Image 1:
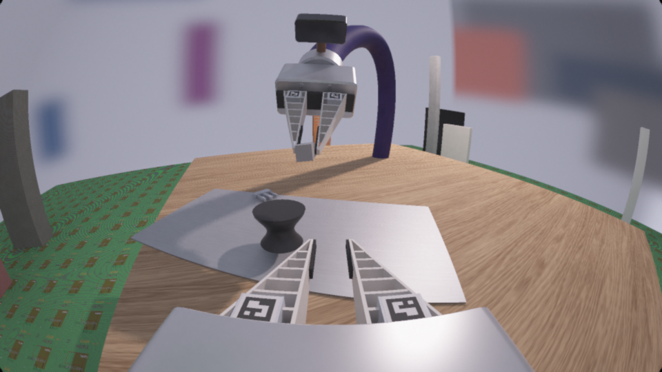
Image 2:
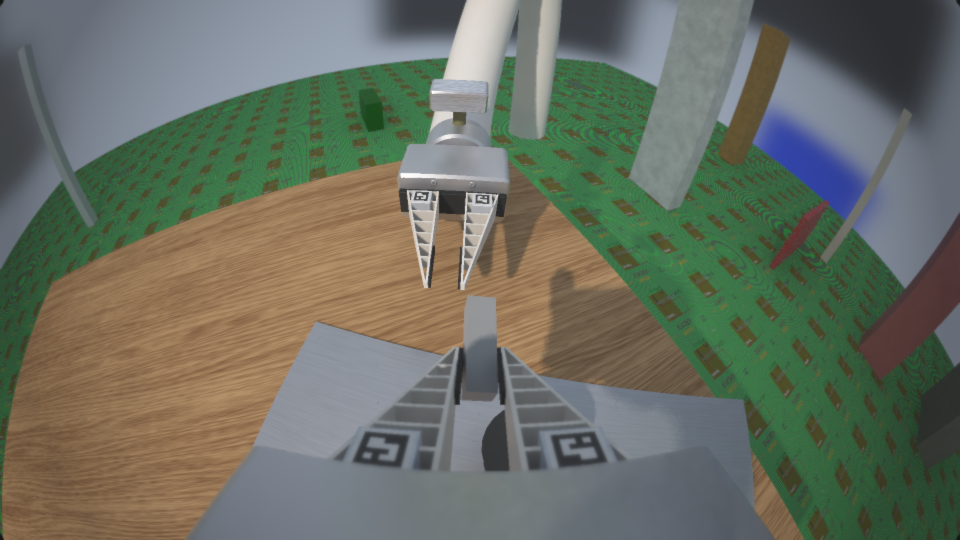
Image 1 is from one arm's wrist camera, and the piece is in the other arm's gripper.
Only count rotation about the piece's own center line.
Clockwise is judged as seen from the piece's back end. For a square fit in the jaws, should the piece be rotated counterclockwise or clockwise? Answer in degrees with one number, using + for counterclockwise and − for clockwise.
+9

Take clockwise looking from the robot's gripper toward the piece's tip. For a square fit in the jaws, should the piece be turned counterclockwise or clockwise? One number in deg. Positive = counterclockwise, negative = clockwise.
+9
